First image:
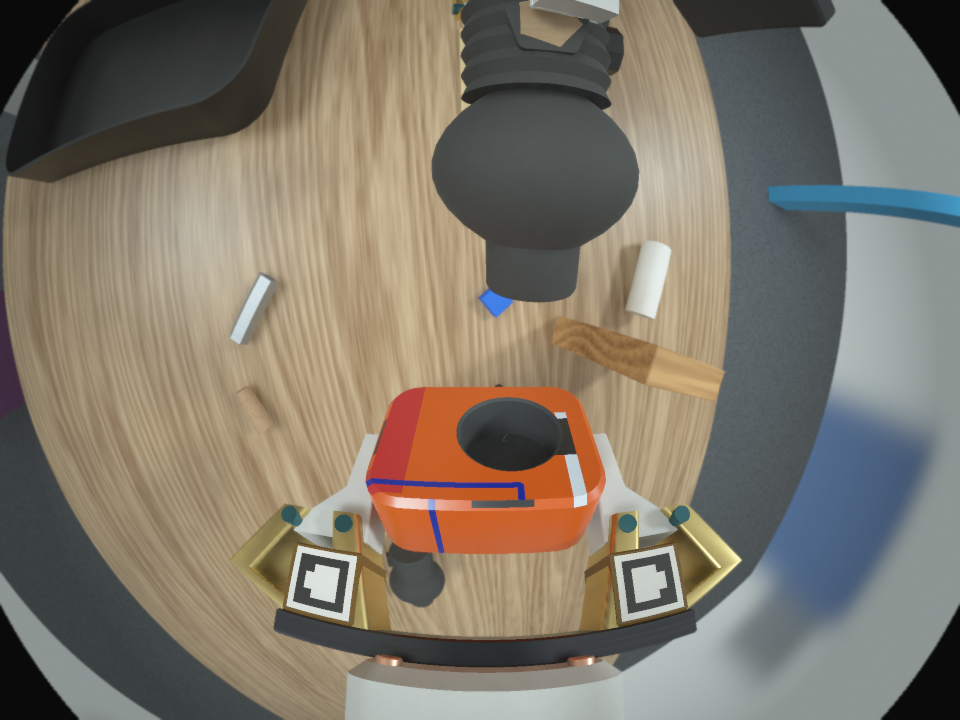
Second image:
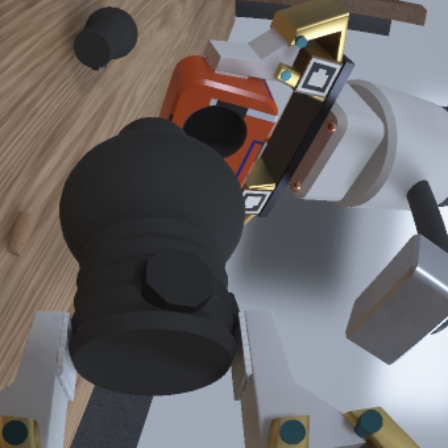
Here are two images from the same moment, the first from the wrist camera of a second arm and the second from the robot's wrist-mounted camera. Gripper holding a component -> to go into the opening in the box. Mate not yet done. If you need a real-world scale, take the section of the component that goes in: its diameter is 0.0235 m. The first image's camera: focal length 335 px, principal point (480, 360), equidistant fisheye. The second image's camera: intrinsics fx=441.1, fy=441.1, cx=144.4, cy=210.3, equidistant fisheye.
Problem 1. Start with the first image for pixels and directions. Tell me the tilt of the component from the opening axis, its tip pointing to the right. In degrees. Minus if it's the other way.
0

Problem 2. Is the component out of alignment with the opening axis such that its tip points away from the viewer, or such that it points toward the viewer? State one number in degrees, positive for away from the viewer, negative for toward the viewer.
1

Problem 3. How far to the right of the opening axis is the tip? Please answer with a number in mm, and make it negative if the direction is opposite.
3.0

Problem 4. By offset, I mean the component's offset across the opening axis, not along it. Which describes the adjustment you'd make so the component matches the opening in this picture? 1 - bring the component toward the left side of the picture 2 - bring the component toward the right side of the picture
1

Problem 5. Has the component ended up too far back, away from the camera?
Yes

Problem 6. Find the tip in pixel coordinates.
(530, 285)

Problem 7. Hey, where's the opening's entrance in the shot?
(509, 430)

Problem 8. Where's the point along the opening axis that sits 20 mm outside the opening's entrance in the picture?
(513, 357)

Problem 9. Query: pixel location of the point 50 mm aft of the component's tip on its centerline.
(536, 89)

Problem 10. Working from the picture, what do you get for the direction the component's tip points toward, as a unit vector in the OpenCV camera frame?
[0.01, 0.84, 0.54]

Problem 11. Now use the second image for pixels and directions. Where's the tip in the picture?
(152, 147)

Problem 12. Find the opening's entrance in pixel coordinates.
(214, 134)

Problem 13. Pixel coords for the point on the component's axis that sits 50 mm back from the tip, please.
(152, 278)

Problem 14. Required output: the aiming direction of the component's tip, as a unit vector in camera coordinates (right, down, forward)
[0.01, -0.70, 0.71]

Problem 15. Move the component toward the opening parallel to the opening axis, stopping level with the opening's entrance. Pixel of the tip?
(152, 104)

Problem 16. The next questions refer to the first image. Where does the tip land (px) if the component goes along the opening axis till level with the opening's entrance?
(525, 369)

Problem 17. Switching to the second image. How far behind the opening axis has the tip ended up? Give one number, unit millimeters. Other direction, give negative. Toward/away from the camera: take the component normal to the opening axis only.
-15.2
